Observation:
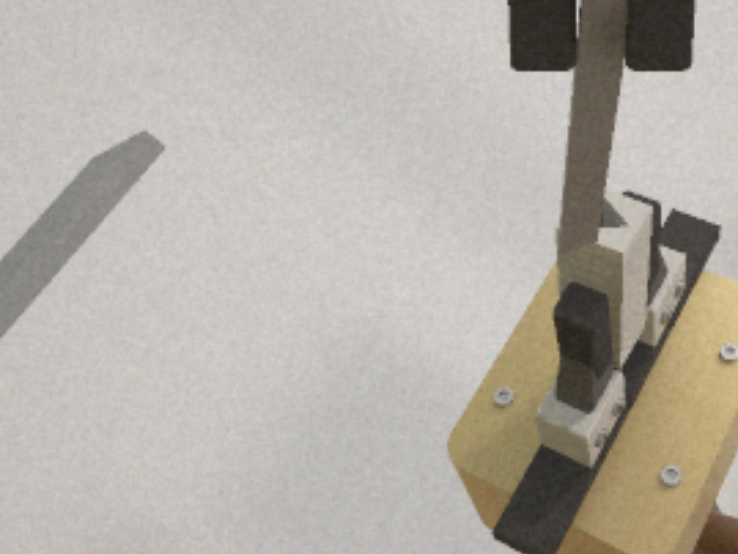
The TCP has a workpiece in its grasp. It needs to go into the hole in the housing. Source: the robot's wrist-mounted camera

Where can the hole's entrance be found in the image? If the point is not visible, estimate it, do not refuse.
[604, 216]
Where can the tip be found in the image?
[571, 239]
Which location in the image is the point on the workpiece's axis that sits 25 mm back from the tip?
[583, 140]
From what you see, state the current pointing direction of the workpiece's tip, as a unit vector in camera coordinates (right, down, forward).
[-0.04, 0.59, 0.81]
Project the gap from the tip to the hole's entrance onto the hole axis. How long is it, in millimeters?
9.0 mm
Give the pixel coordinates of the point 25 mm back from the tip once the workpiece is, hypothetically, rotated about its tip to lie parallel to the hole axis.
[567, 134]
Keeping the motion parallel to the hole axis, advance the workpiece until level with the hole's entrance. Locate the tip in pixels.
[573, 271]
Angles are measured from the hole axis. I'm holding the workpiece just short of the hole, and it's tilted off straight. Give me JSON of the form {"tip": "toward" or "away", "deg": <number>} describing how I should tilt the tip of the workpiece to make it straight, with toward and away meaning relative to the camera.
{"tip": "toward", "deg": 3}
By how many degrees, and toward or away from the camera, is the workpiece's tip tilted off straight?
3 degrees, away from the camera.
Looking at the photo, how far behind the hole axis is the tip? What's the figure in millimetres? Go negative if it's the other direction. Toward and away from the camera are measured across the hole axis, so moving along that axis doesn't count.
-12.6
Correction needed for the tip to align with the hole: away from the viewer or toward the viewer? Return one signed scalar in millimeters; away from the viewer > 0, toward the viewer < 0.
+12.6
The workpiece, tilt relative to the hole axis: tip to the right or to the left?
left
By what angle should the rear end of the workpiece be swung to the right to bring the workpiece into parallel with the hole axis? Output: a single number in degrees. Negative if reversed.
-5
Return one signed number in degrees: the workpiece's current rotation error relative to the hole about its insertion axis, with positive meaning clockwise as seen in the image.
-26
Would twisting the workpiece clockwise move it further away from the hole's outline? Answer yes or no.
No
